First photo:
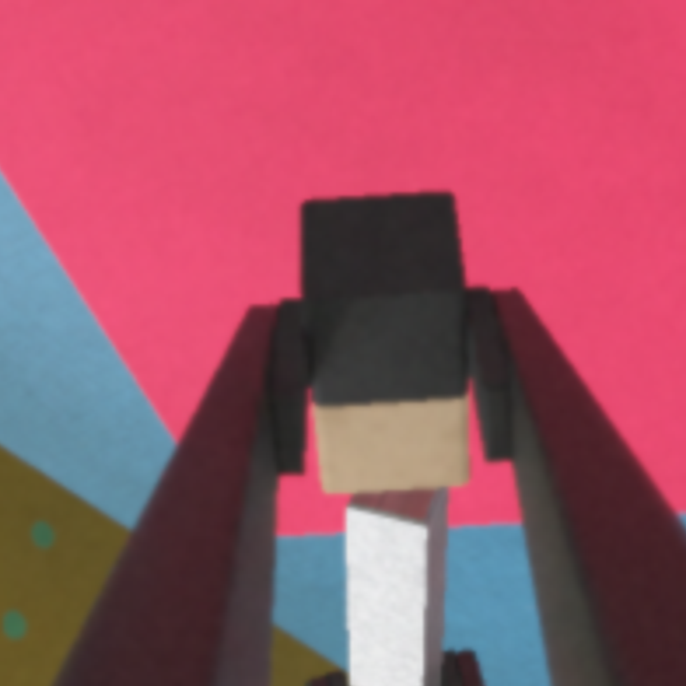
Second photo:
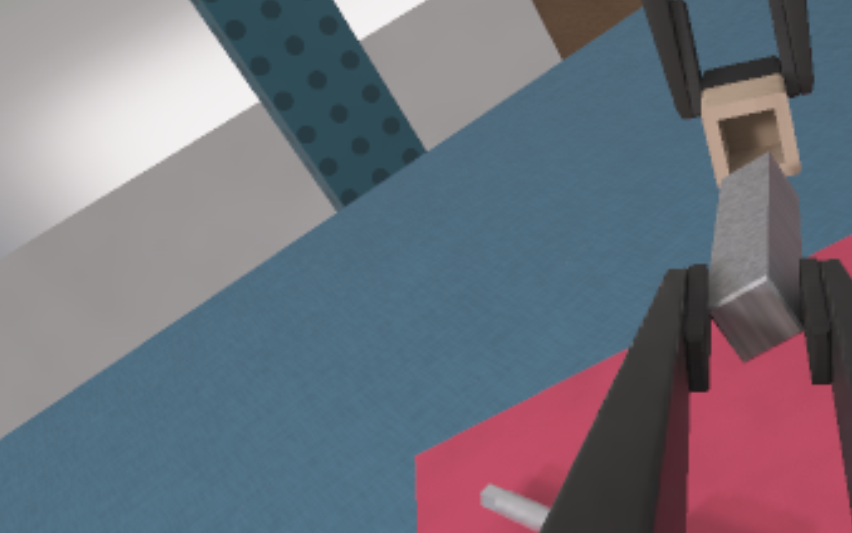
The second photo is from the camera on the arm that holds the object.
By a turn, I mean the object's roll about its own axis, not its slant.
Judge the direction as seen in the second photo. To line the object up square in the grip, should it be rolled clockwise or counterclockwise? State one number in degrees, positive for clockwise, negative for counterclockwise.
29

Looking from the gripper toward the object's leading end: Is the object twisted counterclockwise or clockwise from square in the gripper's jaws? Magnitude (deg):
counterclockwise, 29 deg

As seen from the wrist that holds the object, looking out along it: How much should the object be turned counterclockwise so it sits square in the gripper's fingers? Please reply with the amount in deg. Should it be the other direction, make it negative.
-29

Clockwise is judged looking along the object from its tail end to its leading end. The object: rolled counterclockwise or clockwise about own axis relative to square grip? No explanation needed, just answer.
counterclockwise
